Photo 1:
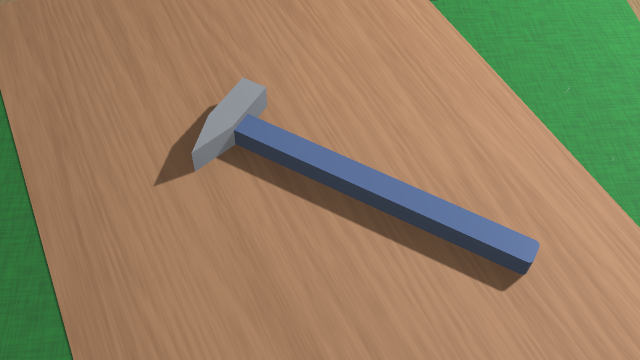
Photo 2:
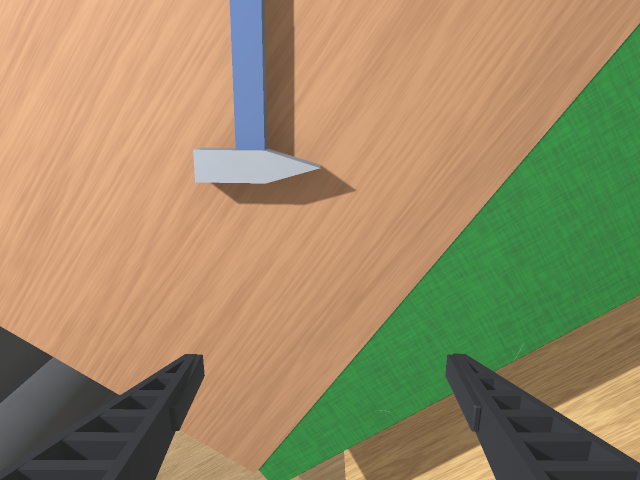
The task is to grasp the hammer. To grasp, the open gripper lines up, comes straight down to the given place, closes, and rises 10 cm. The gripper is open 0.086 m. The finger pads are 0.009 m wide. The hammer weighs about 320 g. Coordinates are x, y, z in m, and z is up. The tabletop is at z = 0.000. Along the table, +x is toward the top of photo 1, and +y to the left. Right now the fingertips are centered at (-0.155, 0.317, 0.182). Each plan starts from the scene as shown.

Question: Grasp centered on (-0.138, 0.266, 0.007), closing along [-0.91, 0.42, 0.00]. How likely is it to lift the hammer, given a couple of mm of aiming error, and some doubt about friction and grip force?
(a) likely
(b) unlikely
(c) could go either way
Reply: b

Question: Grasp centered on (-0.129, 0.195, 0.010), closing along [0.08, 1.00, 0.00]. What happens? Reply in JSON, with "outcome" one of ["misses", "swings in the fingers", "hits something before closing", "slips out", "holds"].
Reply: {"outcome": "hits something before closing"}

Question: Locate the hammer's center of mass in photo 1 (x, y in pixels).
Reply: (252, 129)

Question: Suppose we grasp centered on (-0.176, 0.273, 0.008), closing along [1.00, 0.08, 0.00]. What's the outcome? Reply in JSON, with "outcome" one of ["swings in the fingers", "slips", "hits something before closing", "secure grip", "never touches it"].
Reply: {"outcome": "slips"}

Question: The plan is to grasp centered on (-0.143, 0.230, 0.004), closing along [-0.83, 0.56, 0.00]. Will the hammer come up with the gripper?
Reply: Yes

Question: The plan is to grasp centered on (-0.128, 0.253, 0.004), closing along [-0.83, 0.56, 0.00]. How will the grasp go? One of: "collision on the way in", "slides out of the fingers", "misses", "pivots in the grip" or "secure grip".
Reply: slides out of the fingers

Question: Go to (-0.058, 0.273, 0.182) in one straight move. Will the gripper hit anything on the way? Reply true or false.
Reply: false

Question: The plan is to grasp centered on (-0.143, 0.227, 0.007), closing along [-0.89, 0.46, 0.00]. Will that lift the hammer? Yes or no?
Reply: Yes

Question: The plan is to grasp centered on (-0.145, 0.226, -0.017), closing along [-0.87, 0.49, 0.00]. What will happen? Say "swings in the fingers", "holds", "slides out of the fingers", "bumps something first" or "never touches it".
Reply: bumps something first

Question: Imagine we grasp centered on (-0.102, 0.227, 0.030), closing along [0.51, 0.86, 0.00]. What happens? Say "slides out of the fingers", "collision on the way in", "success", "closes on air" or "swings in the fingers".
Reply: closes on air

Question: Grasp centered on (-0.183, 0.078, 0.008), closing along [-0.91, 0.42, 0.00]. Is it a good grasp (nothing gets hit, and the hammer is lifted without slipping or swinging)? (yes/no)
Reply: no

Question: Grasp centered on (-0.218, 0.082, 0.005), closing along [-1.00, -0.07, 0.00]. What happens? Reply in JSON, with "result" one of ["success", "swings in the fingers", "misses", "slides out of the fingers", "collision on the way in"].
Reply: {"result": "swings in the fingers"}
